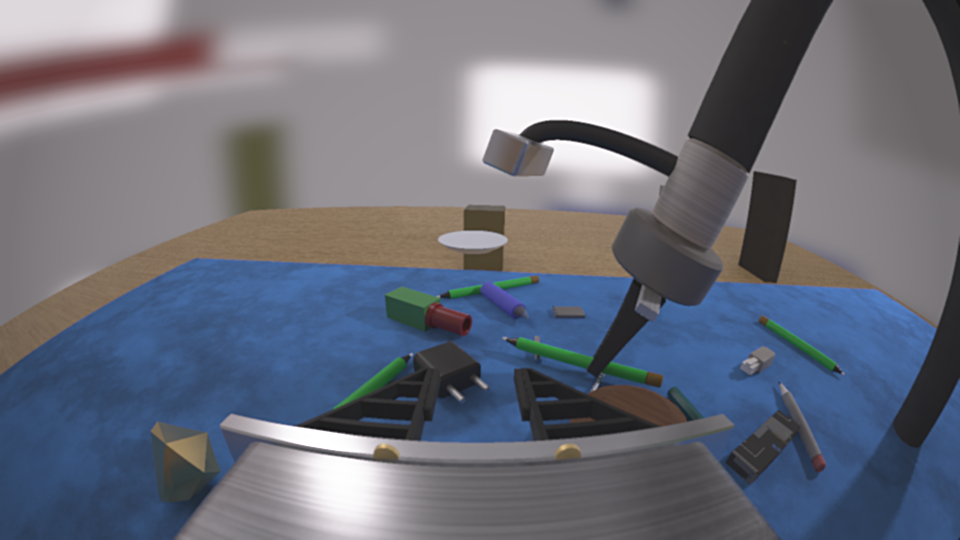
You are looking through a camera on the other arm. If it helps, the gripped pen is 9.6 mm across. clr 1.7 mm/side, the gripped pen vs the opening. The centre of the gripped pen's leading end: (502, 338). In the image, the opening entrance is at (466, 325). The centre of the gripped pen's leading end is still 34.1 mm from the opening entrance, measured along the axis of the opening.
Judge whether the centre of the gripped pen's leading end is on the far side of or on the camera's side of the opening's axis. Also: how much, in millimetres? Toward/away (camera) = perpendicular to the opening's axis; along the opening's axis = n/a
0.9 mm to the far side
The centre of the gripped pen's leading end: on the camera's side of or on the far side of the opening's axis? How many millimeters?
0.9 mm to the far side
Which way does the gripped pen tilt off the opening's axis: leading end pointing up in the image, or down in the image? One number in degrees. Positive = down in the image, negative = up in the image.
+0.3
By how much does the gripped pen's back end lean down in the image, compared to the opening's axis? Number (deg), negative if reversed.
-0.3
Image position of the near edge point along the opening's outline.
(462, 324)
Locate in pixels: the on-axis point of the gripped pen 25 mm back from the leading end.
(531, 346)
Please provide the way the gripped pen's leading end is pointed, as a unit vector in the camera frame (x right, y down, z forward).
[-0.86, -0.19, 0.48]
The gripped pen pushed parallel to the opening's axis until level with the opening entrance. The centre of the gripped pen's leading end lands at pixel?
(466, 326)
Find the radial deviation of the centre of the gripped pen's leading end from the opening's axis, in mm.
1.4
